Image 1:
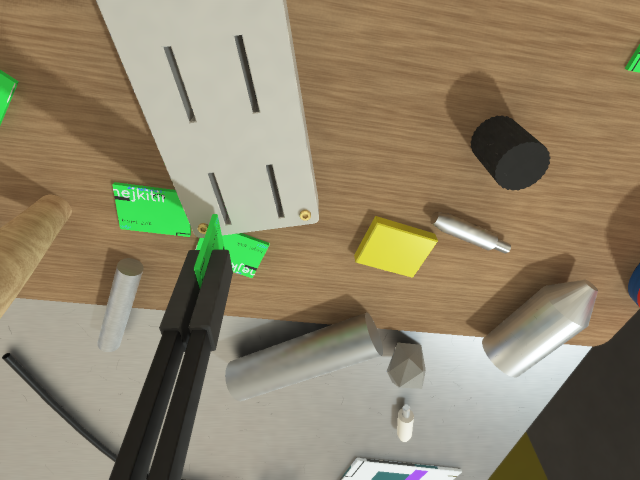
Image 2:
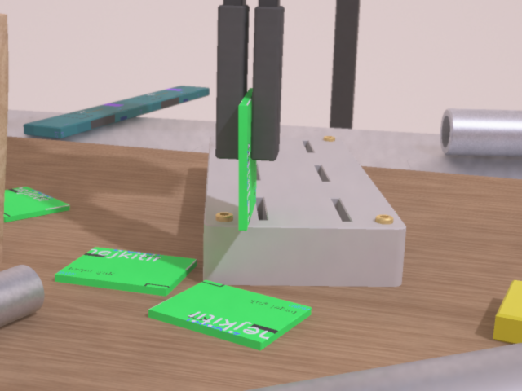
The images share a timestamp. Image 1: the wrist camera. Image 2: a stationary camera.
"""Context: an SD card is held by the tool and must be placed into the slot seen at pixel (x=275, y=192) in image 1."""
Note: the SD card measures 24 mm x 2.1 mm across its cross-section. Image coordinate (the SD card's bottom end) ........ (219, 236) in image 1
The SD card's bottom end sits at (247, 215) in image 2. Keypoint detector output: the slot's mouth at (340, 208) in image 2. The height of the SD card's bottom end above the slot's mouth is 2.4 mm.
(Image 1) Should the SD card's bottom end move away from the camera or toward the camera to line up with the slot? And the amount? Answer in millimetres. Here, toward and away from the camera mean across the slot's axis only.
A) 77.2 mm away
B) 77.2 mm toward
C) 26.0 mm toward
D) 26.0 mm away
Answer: C
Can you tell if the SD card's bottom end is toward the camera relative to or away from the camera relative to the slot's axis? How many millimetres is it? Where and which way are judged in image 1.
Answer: away, 26.0 mm
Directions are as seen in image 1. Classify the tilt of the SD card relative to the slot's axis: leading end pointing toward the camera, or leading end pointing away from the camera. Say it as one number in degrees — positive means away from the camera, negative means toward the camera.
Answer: -2.5
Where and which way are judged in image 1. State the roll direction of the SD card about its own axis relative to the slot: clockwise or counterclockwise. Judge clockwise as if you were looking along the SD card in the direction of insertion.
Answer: clockwise
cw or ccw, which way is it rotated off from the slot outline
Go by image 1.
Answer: cw
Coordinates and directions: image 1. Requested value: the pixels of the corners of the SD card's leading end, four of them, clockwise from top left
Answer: (212, 213), (217, 213), (226, 257), (221, 257)
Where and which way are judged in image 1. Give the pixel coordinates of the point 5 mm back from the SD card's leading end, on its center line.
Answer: (217, 244)
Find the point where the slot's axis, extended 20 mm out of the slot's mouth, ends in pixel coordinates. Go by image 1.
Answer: (271, 220)
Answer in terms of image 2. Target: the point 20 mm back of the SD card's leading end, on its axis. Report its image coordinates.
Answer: (248, 142)
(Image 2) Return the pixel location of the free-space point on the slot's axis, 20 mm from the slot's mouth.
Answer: (344, 140)
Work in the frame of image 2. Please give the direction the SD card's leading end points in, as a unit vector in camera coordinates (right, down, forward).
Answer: [-0.01, 0.95, 0.30]
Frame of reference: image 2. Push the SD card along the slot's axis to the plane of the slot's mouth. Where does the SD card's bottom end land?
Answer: (247, 224)
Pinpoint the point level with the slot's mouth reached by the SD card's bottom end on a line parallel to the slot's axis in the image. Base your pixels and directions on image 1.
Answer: (220, 233)
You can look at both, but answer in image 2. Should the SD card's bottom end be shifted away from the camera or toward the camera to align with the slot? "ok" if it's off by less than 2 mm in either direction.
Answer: away
